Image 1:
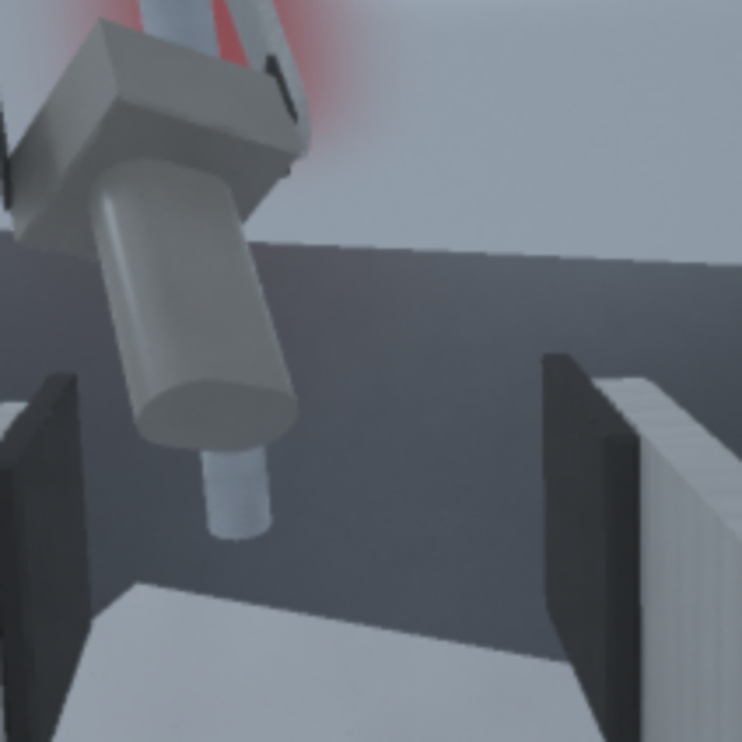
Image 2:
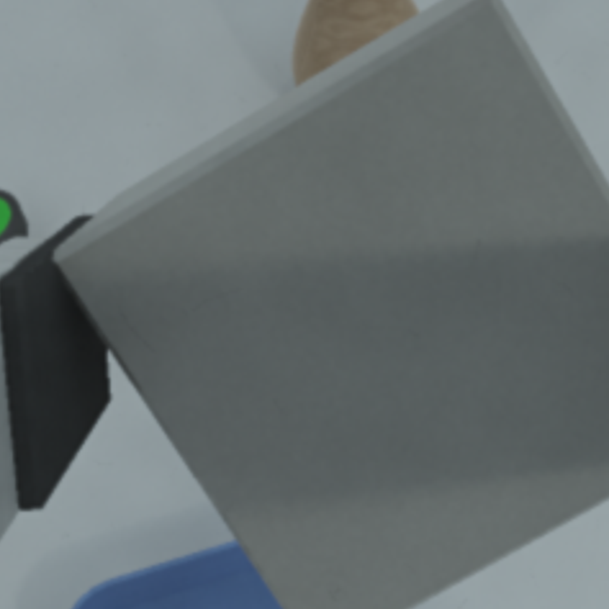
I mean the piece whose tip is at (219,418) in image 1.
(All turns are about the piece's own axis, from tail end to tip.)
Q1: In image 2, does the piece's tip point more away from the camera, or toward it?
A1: Away
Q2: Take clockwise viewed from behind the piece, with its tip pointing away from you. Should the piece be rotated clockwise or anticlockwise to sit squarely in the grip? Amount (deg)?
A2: Clockwise, 29°
